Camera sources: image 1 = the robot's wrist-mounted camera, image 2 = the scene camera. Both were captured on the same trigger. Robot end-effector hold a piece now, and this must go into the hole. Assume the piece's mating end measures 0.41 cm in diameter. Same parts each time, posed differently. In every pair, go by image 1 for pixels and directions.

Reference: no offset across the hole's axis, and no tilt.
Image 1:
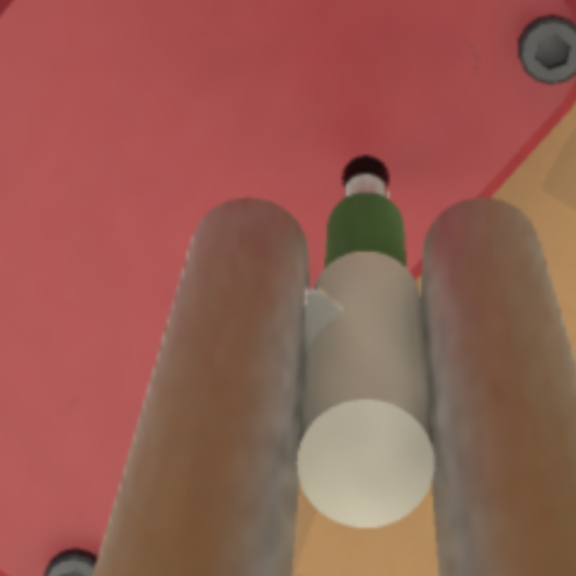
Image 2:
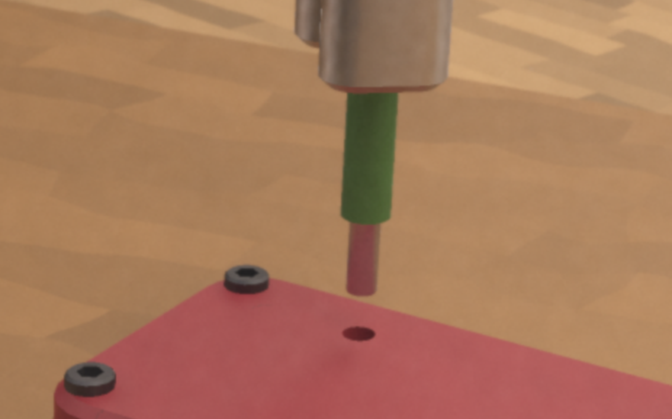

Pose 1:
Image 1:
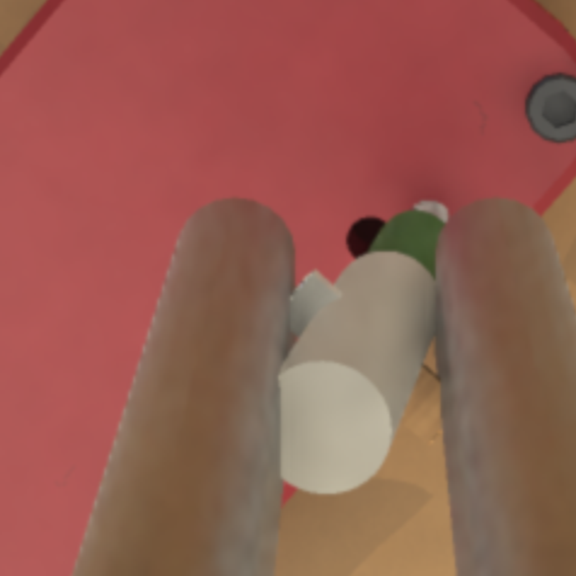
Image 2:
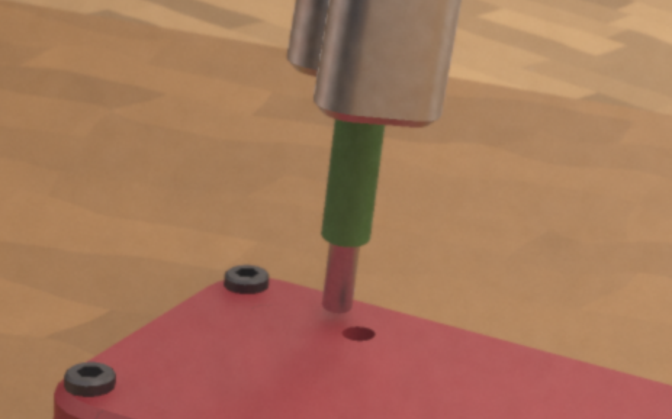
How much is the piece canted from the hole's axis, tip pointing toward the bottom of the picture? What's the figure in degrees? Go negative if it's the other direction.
-2
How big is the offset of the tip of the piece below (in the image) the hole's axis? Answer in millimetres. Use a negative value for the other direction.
-2
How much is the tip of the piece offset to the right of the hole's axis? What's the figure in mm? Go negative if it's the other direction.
+5
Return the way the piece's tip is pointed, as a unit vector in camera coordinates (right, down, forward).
[0.13, -0.16, 0.98]
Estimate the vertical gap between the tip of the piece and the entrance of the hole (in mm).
2 mm

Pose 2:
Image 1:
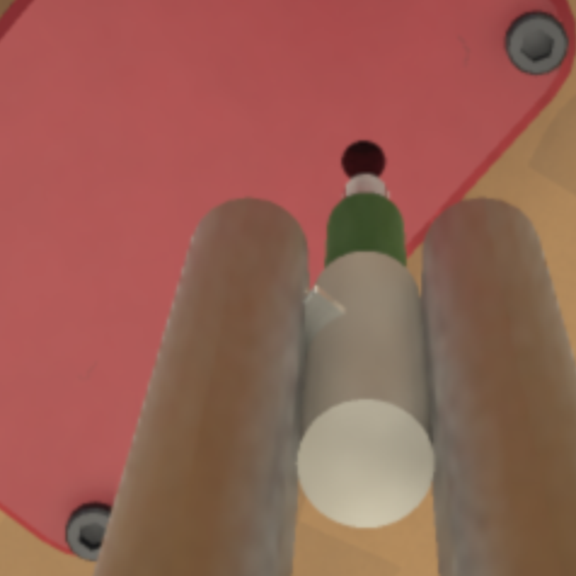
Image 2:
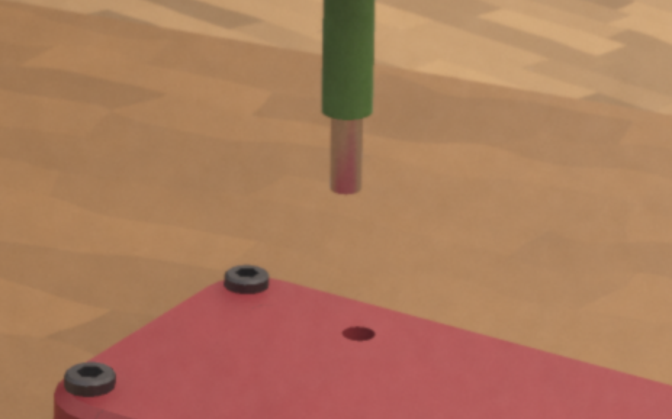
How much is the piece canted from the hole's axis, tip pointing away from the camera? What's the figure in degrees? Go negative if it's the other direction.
+2
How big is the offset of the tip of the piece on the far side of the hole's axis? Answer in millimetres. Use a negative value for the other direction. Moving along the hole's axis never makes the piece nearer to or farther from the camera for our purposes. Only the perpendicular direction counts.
-3
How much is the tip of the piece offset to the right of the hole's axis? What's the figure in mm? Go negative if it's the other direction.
0
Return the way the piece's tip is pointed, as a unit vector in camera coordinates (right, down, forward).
[0.00, -0.24, 0.97]
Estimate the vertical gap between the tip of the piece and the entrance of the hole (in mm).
20 mm
